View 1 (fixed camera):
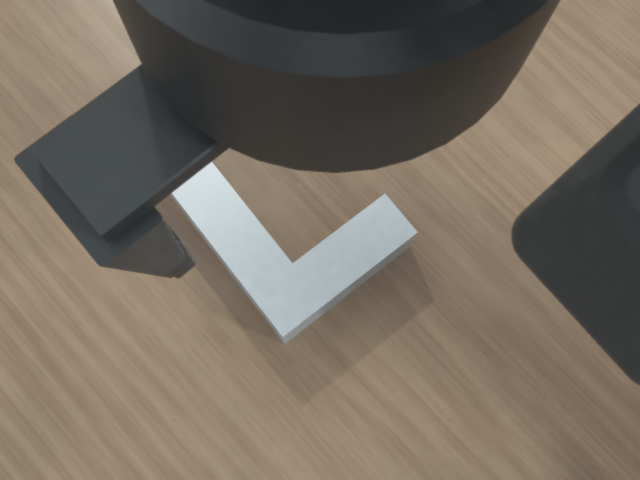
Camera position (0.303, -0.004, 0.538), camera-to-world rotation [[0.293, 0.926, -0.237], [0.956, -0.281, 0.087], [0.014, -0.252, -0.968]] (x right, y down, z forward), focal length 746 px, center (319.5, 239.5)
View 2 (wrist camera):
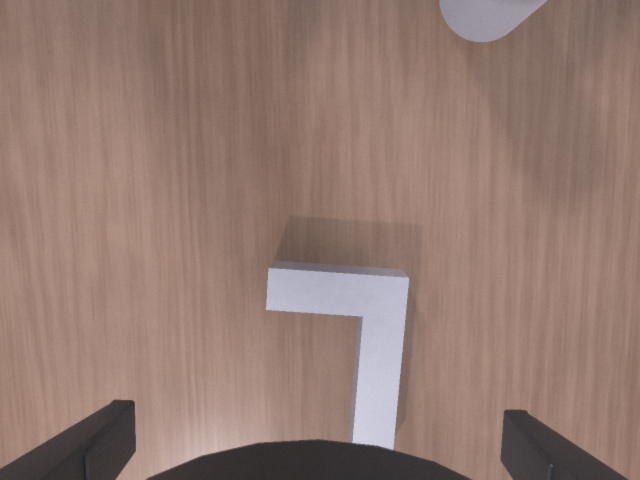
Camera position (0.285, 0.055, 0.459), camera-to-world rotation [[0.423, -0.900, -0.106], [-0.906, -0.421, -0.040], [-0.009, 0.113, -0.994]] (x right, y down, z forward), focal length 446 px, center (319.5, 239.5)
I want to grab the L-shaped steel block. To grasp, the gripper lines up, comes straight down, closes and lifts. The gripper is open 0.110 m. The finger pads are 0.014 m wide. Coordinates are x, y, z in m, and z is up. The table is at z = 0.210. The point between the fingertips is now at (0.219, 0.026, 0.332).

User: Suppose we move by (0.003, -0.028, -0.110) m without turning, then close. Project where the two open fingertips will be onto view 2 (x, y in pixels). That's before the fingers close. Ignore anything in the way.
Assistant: (269, 335) and (470, 340)

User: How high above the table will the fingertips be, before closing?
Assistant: 0.011 m

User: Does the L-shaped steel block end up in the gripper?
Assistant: Yes
